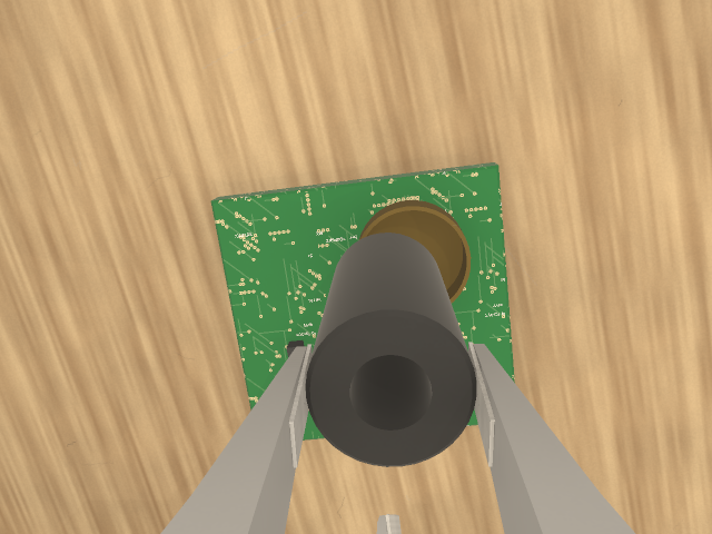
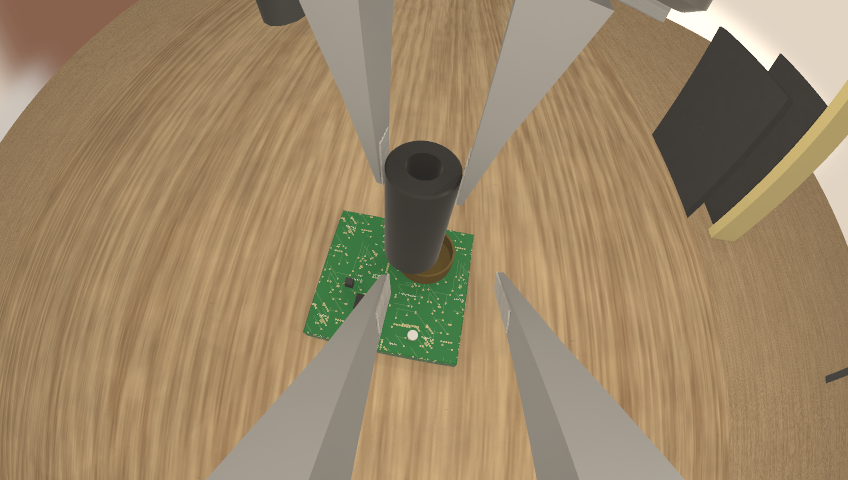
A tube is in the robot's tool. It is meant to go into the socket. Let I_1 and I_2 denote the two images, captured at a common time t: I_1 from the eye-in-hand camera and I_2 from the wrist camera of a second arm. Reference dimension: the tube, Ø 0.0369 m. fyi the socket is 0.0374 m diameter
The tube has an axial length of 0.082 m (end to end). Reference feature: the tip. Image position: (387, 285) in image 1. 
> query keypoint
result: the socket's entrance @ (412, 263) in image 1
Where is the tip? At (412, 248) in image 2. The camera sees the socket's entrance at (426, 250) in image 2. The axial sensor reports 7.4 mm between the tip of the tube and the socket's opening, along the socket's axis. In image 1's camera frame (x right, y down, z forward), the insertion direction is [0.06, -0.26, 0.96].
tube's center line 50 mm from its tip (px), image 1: (388, 338)
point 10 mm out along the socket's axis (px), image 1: (413, 271)
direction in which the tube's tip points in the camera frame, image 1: [0.04, -0.25, 0.97]
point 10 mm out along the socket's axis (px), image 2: (427, 243)
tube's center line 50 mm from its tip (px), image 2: (418, 205)
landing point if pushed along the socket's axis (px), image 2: (411, 253)
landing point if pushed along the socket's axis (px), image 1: (387, 279)
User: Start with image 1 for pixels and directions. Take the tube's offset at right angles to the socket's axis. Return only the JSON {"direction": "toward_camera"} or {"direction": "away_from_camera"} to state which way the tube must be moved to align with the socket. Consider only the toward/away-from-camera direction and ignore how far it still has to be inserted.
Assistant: {"direction": "toward_camera"}
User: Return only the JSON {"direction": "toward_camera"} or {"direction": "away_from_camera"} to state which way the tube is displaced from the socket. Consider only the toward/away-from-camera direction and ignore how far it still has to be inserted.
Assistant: {"direction": "away_from_camera"}
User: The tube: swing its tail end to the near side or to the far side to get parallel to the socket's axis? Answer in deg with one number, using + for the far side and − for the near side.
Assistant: 1
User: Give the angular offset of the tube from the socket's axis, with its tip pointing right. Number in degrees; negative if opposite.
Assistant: -1
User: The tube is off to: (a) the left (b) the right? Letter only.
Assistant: a
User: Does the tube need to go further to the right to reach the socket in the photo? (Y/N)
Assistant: Y
